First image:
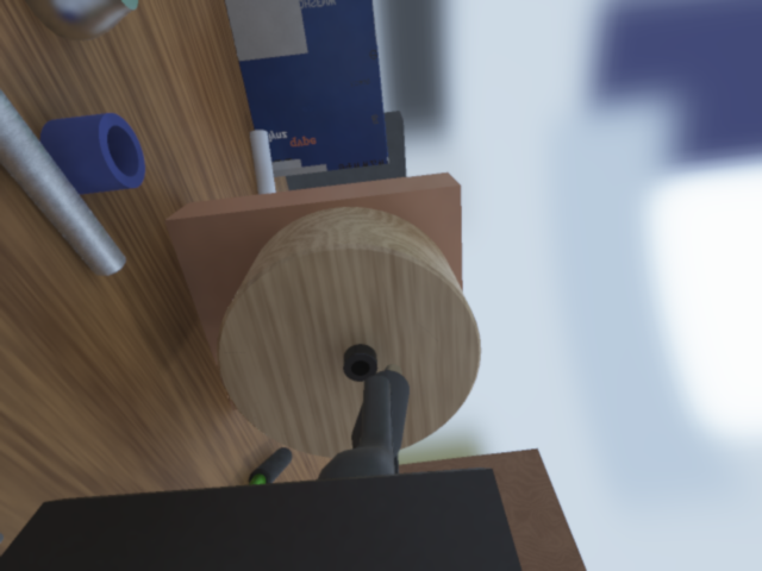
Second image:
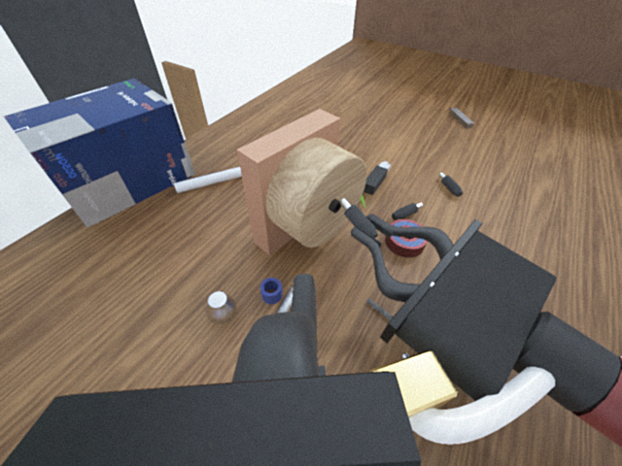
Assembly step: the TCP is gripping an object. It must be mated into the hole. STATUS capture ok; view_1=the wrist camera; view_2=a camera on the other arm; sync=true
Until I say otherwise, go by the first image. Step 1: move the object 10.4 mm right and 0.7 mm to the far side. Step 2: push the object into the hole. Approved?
No. That move goes the wrong way. Tilt the object's rear end 11 degrees right and 11 degrees to the far side, pivoting on its tip. Move the object 10.4 mm left and 0.7 mm to the far side. Then push it straight in.
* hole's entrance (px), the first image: (360, 368)
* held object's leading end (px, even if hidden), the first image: (393, 370)
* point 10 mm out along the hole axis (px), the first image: (360, 389)
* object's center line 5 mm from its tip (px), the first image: (391, 378)
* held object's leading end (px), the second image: (341, 200)
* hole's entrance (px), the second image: (337, 207)
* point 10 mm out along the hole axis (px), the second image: (346, 213)
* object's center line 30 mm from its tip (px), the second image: (364, 226)
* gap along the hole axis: 3.4 mm
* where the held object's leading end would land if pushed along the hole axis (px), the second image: (338, 198)
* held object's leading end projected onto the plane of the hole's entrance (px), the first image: (392, 363)
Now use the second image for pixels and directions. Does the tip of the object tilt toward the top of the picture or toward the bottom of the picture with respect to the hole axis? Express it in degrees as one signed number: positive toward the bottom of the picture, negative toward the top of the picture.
-16
